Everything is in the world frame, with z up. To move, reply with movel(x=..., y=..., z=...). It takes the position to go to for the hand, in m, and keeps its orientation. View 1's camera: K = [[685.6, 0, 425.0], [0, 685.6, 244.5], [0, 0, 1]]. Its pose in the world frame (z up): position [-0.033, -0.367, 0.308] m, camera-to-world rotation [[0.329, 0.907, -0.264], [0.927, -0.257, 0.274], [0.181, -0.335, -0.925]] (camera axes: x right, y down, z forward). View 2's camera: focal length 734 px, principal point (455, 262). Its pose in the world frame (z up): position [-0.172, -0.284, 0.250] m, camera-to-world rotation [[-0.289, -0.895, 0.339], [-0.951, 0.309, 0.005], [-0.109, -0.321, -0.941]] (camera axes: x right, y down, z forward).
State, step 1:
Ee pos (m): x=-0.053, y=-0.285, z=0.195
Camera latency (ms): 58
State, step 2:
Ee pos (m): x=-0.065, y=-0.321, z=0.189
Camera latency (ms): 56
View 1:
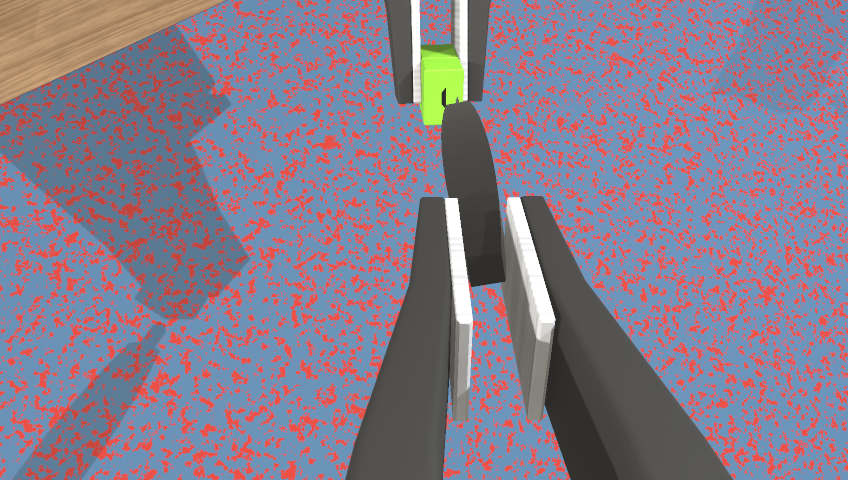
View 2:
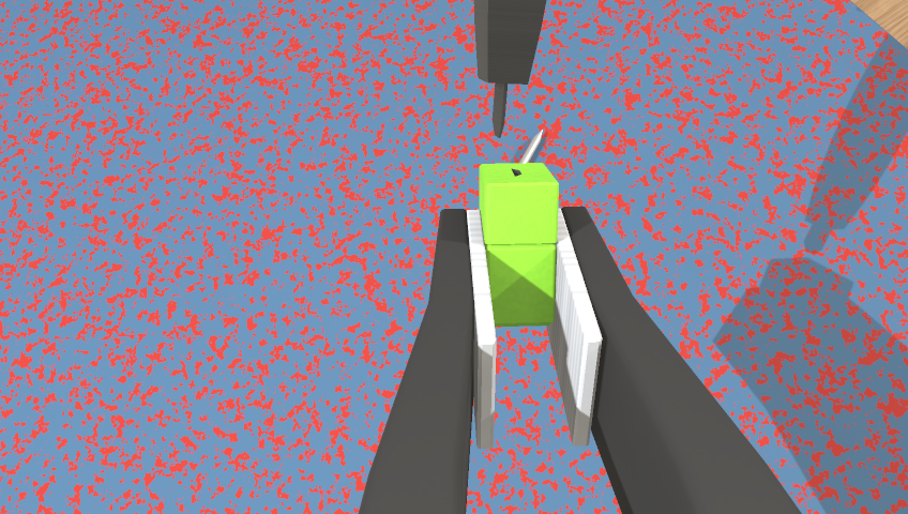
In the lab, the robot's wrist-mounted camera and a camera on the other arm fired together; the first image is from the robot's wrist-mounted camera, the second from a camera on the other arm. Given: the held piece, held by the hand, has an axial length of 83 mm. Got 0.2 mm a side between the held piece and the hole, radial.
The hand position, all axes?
x=-0.065, y=-0.321, z=0.189

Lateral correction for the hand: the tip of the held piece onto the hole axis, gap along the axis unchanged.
movel(x=-0.065, y=-0.324, z=0.188)

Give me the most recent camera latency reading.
56 ms

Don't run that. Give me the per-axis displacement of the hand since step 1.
x=-0.012, y=-0.036, z=-0.006
